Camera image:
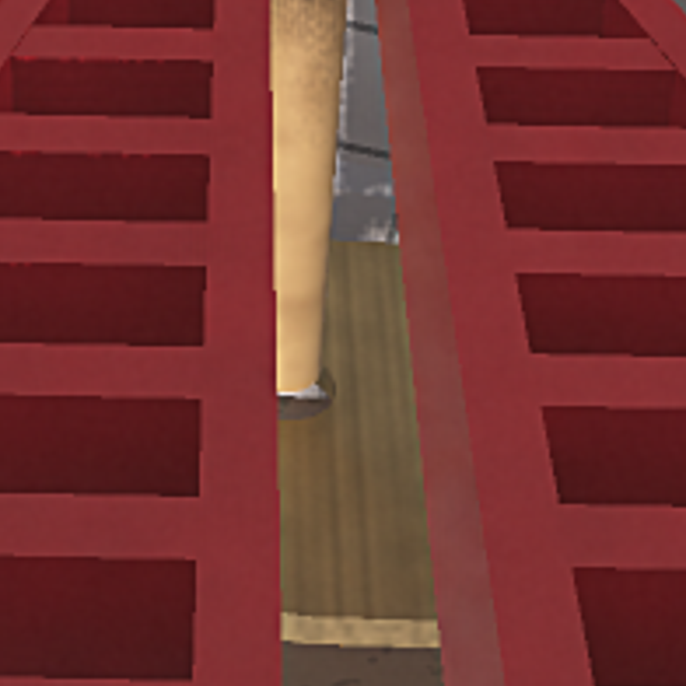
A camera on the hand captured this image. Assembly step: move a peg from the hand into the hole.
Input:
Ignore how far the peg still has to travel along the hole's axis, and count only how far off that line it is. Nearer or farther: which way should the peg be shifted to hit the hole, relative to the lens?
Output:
Nearer
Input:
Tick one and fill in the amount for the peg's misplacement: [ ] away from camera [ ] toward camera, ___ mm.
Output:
Away from camera, 0.7 mm
